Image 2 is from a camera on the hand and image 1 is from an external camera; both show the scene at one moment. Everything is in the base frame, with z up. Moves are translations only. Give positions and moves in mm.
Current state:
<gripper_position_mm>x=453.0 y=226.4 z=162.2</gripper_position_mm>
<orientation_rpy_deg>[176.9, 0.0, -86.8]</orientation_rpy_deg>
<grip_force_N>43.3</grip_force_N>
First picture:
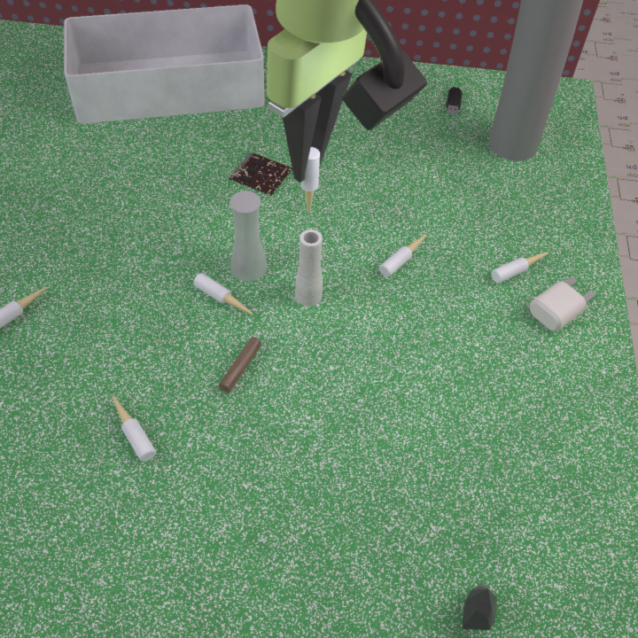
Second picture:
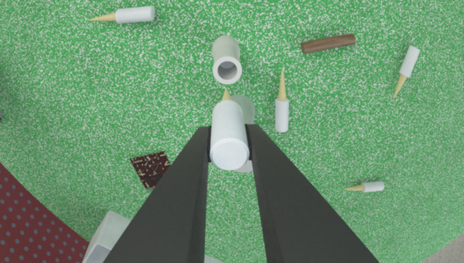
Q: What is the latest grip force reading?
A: 43.3 N
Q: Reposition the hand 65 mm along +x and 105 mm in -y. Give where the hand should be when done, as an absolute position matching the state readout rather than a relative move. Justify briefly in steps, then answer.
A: Now at x=453.0 y=226.4 z=162.2
Move by x=65.0 y=-105.0 z=0.0
x: 453.0 + 65.0 = 518.0
y: 226.4 - 105.0 = 121.4
z: 162.2 + 0.0 = 162.2
Answer: x=518.0 y=121.4 z=162.2
